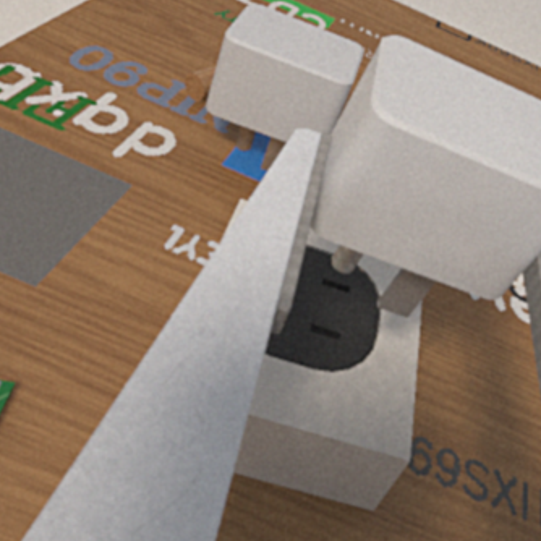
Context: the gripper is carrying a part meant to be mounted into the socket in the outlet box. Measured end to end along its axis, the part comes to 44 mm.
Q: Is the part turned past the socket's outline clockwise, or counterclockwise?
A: counterclockwise
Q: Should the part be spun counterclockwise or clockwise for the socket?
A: Clockwise
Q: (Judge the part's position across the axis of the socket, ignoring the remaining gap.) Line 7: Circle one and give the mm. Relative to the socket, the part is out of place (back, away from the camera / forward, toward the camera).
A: Forward, toward the camera, 6.5 mm
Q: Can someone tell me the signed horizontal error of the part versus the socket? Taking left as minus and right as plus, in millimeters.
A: +8.9 mm
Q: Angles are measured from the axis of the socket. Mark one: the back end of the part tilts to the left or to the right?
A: right
